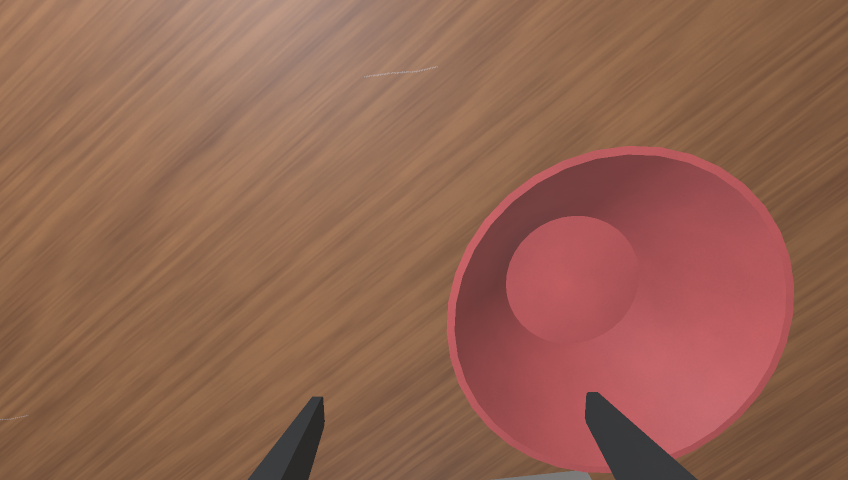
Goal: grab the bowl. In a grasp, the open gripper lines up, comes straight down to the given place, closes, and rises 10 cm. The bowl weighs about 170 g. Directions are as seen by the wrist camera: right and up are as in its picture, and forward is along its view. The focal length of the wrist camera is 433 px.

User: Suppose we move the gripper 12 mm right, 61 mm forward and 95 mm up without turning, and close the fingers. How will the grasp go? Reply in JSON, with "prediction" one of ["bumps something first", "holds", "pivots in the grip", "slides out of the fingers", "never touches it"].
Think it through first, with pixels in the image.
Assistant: Open fingertips: (378, 159) and (562, 156)
Their height above the table: 39 mm
Way in: a finger hits the bowl at (588, 153).
Answer: {"prediction": "bumps something first"}

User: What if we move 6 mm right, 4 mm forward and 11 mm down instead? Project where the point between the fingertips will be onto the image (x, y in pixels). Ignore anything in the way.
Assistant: (472, 435)

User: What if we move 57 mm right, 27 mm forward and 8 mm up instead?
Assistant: (593, 360)

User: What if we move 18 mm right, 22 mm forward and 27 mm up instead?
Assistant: (496, 314)

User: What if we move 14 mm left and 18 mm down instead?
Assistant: (413, 460)

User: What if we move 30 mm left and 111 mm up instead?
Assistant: (364, 72)

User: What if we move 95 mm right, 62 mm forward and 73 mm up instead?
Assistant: (646, 202)

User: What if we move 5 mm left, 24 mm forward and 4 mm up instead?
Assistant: (438, 373)

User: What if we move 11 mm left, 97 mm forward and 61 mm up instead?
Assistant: (423, 229)
